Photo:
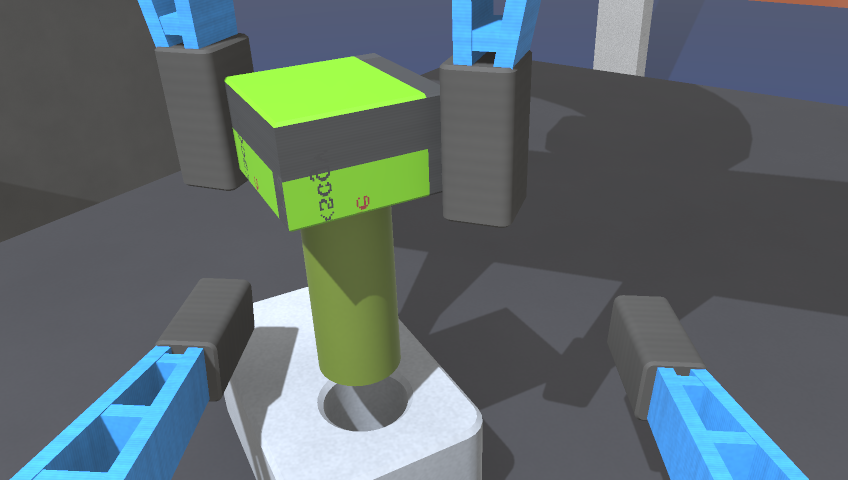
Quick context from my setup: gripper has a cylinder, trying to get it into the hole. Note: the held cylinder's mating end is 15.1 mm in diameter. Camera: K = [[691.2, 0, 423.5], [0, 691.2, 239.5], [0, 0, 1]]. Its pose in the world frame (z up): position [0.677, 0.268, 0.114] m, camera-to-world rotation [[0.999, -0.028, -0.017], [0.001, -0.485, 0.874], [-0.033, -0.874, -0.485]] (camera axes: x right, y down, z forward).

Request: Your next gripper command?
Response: It's lined up and straight, so slide it straight in.
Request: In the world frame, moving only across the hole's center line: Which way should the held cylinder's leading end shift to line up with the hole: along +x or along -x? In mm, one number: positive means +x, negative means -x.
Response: 0.3
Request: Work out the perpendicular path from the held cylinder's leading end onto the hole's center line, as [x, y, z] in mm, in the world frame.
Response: [0.3, 0.1, 0.0]
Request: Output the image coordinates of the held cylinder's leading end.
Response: x=360, y=358
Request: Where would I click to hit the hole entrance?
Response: x=365, y=396
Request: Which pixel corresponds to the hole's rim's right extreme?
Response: x=407, y=391
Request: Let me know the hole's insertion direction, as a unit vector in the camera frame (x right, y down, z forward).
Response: [0.03, 0.87, 0.49]
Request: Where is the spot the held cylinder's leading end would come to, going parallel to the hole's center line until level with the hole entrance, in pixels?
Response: x=363, y=397
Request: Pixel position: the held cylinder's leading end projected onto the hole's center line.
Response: x=361, y=358
